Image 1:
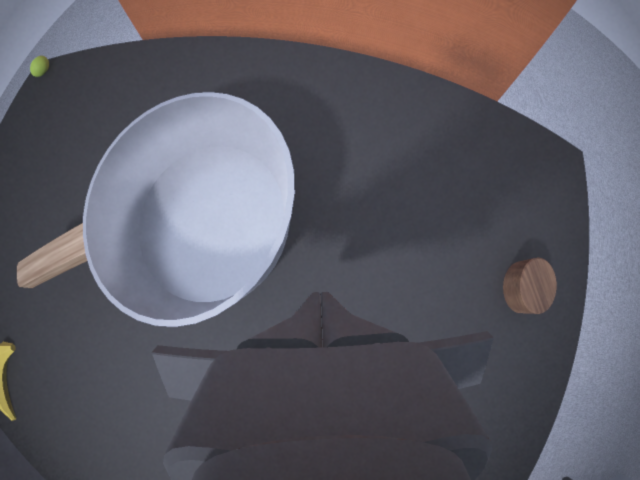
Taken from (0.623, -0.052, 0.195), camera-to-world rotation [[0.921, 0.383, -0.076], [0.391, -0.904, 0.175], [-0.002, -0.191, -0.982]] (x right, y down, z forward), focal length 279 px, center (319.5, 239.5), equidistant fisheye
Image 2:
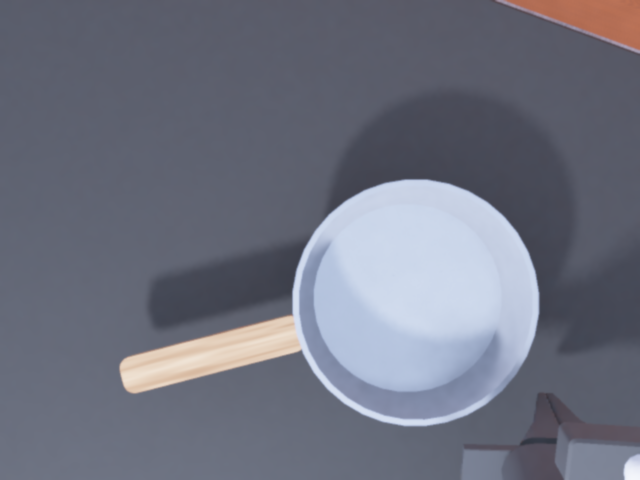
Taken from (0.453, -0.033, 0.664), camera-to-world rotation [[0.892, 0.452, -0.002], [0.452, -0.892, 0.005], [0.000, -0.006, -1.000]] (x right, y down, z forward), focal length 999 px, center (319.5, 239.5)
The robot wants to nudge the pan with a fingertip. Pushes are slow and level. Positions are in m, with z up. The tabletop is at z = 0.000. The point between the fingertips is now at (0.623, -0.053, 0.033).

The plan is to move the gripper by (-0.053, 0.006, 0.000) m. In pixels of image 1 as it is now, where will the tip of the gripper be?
(243, 250)

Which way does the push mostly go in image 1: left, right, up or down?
left

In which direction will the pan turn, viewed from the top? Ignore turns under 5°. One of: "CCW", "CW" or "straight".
straight

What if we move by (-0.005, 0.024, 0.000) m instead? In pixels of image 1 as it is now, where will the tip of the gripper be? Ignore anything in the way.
(328, 254)

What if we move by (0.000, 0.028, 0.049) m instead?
(346, 234)

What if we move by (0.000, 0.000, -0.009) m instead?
(320, 295)

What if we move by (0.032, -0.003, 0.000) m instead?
(368, 320)

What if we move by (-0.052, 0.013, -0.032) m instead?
(260, 248)

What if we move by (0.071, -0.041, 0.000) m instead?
(400, 396)
